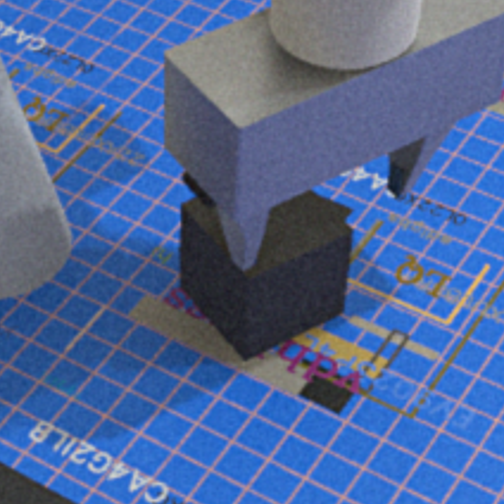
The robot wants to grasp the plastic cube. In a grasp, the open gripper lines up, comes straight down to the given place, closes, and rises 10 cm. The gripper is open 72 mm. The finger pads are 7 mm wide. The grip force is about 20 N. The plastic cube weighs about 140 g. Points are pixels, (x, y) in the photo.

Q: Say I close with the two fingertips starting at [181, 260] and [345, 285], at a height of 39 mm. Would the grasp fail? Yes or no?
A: Yes
